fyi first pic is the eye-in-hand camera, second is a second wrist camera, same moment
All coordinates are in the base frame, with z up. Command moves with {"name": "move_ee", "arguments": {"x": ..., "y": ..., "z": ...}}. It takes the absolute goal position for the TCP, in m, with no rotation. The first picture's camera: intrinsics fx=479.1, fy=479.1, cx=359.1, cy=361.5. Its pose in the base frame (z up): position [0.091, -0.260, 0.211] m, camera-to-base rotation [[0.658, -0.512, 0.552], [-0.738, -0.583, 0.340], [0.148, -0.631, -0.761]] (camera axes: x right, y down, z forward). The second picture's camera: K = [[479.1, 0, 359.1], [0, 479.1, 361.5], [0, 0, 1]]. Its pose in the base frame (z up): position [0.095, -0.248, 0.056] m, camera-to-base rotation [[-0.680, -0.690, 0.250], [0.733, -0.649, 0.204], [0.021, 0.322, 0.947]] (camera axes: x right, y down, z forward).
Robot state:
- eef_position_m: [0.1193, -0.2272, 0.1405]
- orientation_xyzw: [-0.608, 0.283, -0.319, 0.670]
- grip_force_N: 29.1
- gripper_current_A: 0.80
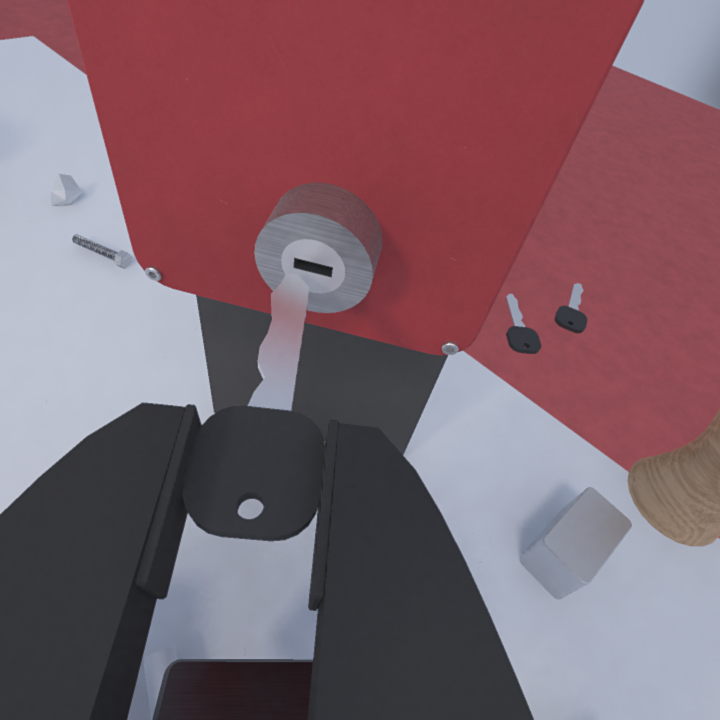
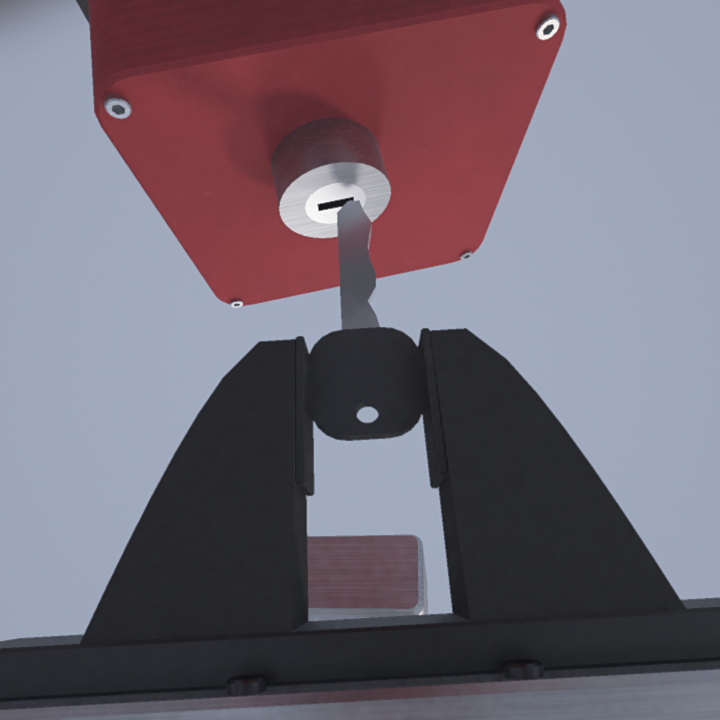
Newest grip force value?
29.1 N
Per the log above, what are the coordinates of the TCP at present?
[0.1193, -0.2272, 0.1405]
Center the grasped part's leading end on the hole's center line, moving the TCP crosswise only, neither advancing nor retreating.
{"name": "move_ee", "arguments": {"x": 0.1212, "y": -0.2304, "z": 0.1424}}
